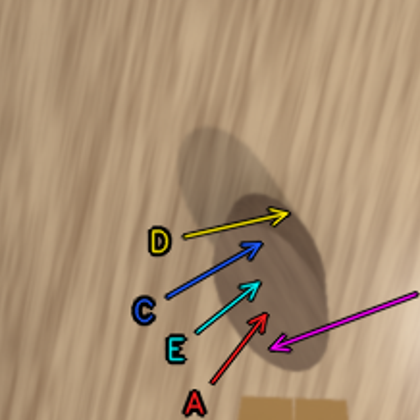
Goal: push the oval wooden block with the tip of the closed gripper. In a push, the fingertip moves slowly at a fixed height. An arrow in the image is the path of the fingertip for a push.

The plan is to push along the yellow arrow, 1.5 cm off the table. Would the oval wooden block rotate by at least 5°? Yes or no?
Yes
